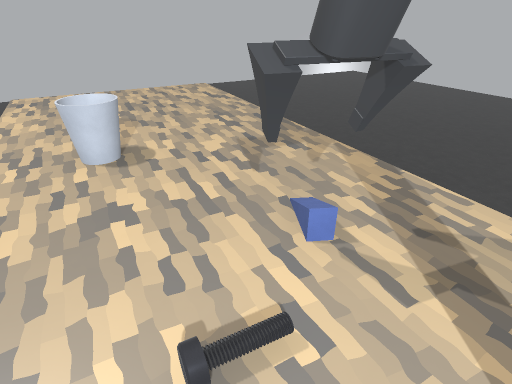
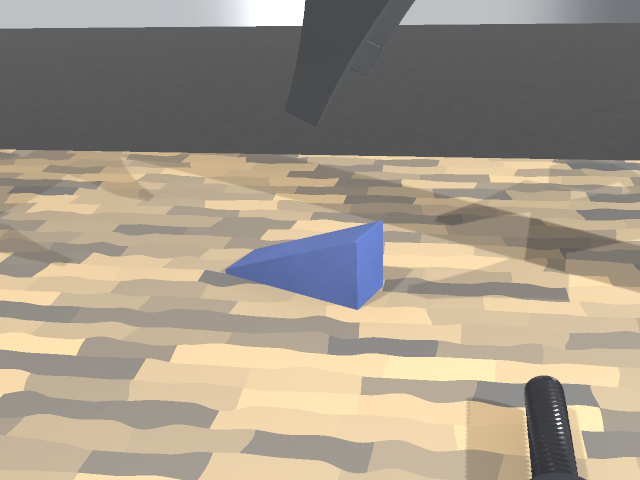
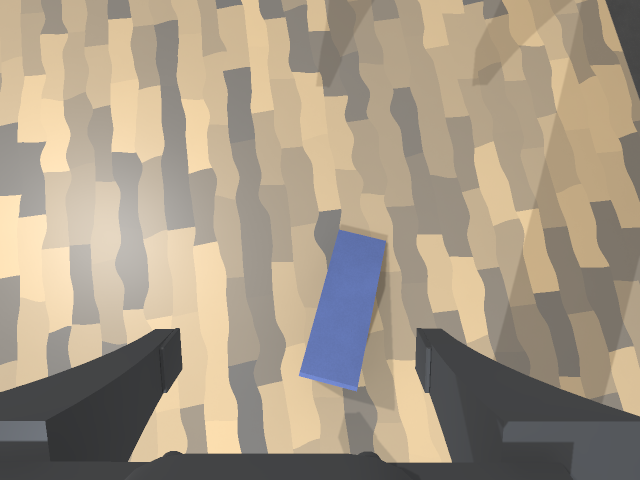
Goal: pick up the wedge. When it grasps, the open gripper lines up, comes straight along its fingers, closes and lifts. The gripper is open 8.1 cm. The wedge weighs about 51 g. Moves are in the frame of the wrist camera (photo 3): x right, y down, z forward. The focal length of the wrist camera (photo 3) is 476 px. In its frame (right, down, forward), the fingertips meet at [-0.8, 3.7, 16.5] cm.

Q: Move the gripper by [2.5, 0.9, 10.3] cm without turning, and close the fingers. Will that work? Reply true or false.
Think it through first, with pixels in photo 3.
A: Open fingertips: [278, 322] and [422, 321]
Their height above the table: 1.5 cm
Way in: clear.
The fingers overlap it by 2.7 cm from their tips.
Width at the pads: 3.3 cm
Once gripped, the pads press on it head-on.
Weight: about 51 g
Center of mass: [341, 324]
The pads can hold that.
Answer: true

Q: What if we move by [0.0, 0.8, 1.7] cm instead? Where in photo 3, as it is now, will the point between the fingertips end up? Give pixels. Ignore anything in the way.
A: [300, 358]

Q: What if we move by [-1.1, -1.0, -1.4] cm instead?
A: [260, 326]

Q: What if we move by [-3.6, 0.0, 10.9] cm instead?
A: [243, 305]

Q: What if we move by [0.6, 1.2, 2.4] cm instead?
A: [315, 365]
